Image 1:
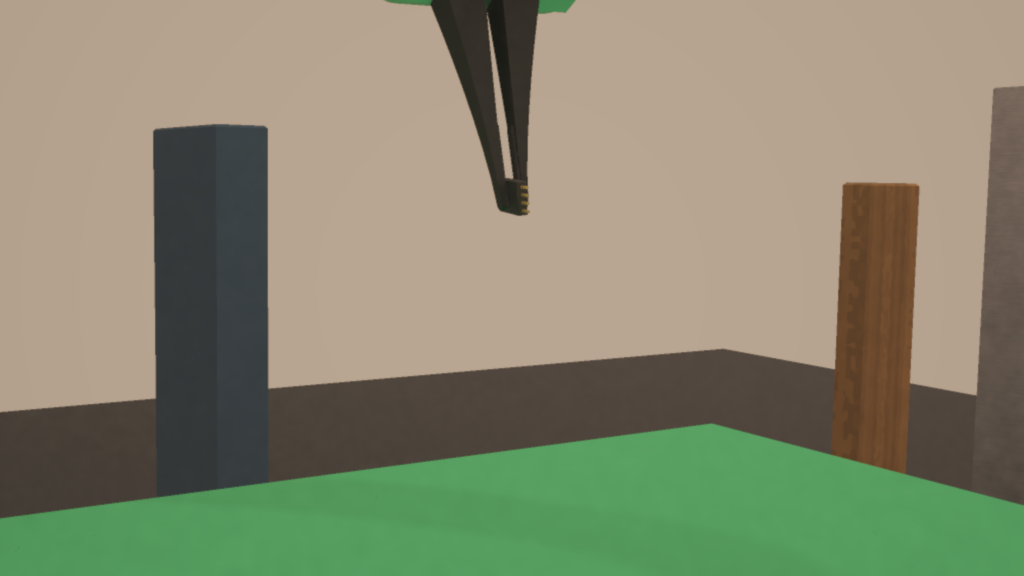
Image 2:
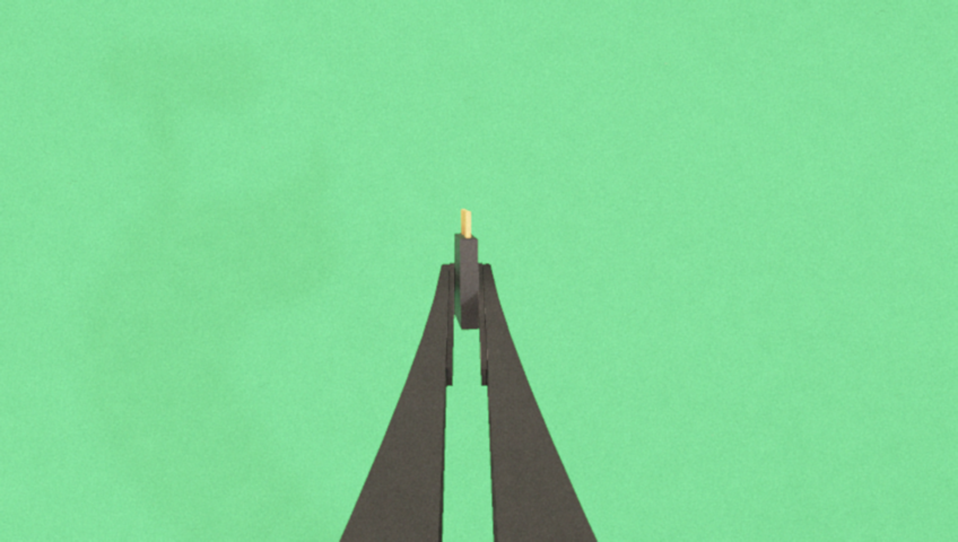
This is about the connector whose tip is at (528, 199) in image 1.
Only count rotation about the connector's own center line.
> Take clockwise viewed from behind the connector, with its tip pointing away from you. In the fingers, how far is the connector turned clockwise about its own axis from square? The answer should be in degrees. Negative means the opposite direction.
7
